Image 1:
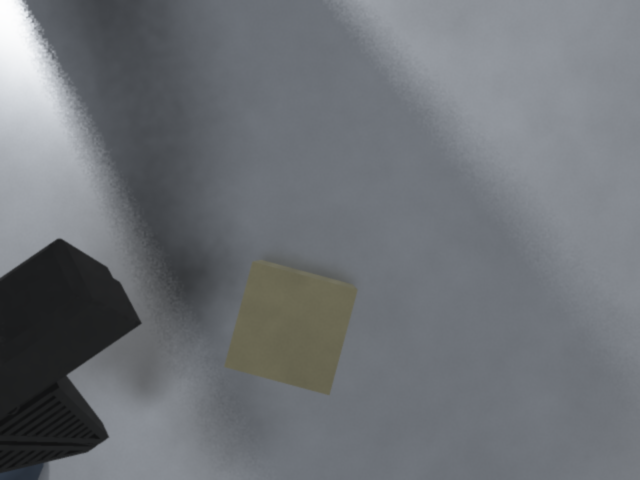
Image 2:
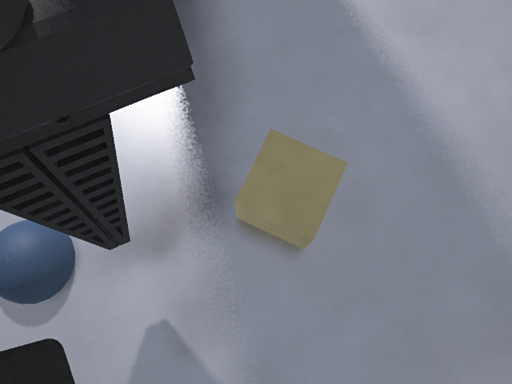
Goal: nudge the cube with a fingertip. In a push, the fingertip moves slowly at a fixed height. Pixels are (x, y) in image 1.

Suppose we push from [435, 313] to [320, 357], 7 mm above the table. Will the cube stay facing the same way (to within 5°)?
No
